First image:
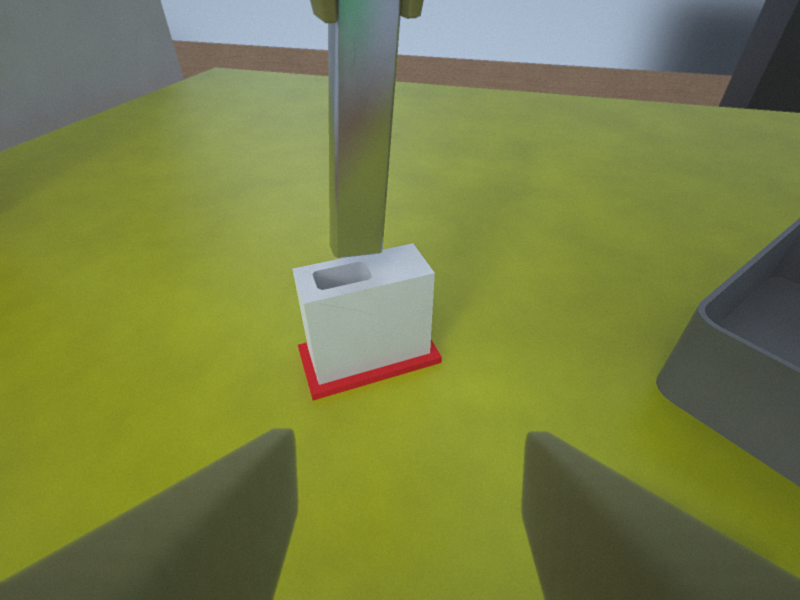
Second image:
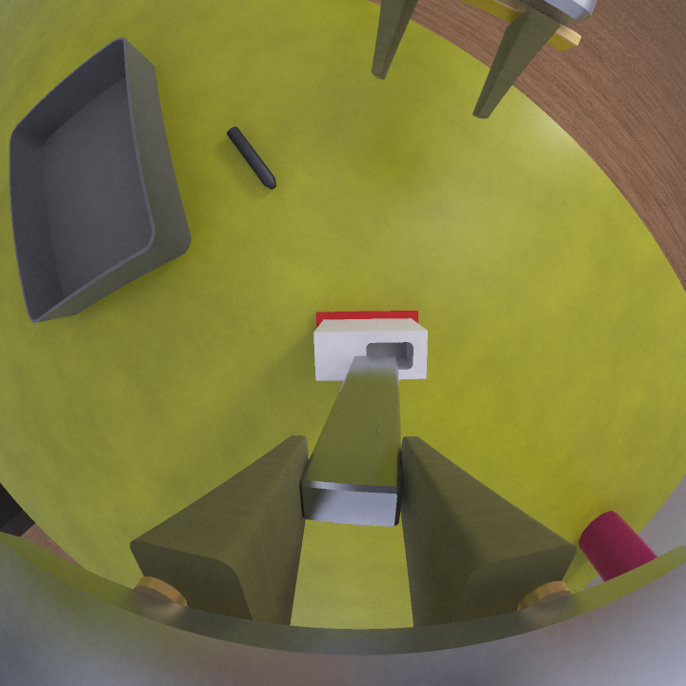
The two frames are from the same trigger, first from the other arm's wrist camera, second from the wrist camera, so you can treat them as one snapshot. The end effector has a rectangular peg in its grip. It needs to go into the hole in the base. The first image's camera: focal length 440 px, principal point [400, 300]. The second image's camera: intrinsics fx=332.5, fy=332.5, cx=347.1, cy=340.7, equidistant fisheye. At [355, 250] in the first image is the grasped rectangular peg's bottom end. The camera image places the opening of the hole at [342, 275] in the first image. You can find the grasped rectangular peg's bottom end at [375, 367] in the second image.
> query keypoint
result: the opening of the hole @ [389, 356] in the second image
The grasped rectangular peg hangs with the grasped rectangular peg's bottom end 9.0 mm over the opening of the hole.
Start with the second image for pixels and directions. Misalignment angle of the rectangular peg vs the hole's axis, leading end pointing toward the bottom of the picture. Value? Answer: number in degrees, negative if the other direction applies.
-1.6

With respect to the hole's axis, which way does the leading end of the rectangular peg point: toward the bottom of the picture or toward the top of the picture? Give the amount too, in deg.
1.6° up

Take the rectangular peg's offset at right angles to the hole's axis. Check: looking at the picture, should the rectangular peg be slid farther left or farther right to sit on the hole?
Farther right

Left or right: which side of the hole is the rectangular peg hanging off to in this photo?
left

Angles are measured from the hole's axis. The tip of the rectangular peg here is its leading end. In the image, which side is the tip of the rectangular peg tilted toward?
Right

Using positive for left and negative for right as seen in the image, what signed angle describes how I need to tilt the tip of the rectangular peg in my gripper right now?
6.2°

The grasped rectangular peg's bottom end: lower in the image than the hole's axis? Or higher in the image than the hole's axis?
Lower

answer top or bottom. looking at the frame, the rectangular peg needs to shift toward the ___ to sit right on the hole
top
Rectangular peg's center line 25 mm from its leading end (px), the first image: [357, 194]
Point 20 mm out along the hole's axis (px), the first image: [337, 235]
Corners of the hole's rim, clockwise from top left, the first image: [311, 271], [363, 260], [373, 278], [318, 291]
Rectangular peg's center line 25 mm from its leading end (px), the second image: [372, 385]
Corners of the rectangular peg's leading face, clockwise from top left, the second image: [355, 357], [395, 358], [395, 376], [355, 375]
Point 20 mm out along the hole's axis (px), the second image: [394, 366]
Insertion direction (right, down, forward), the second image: [0.02, -0.19, 0.98]
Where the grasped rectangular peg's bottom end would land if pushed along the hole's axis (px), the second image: [374, 362]
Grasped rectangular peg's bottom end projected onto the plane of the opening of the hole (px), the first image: [357, 267]
